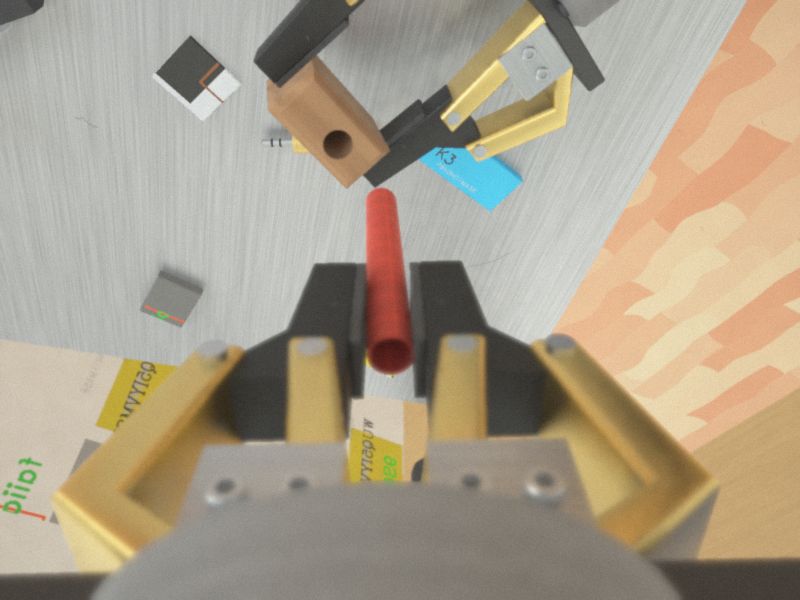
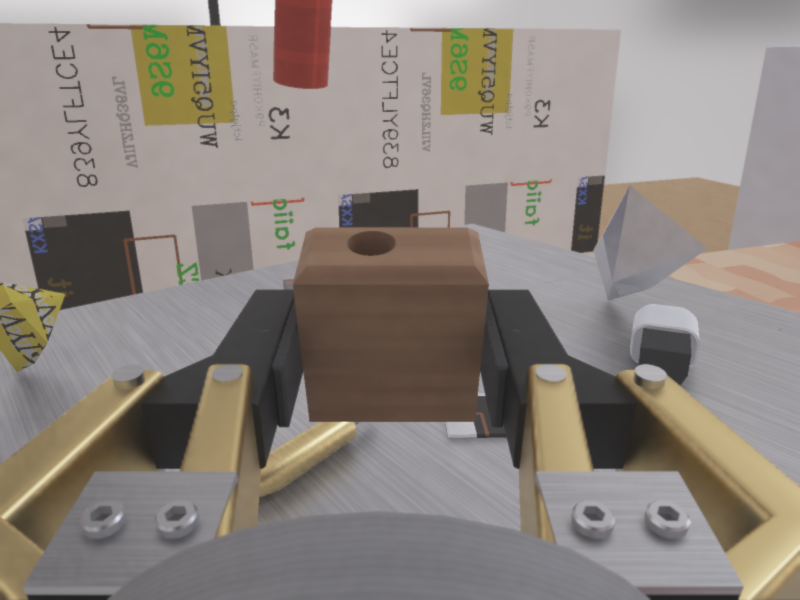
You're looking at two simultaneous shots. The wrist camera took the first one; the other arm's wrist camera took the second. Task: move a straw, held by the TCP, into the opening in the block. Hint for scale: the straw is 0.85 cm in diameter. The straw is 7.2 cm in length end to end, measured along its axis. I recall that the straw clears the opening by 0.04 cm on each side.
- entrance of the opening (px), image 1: (337, 144)
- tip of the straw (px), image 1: (381, 202)
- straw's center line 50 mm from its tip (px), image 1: (387, 293)
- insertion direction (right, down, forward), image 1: [-0.19, -0.54, 0.82]
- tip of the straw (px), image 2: (300, 82)
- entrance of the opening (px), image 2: (371, 242)
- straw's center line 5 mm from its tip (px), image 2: (302, 48)
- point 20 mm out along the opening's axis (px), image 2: (368, 141)
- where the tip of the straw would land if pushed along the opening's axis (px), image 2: (315, 249)
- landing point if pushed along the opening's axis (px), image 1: (365, 162)
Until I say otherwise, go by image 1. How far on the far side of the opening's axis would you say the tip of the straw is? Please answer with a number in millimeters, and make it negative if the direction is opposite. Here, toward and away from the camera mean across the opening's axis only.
8.6
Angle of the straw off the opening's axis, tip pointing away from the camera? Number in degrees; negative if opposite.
4.5
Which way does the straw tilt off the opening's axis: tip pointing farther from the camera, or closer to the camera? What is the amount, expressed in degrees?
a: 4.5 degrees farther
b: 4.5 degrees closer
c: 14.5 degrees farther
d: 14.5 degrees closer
a
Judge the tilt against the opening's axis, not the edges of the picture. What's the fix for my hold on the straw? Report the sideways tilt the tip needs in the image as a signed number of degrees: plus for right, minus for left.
-7.1°
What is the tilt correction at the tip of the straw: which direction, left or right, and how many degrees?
Left, 7.1°
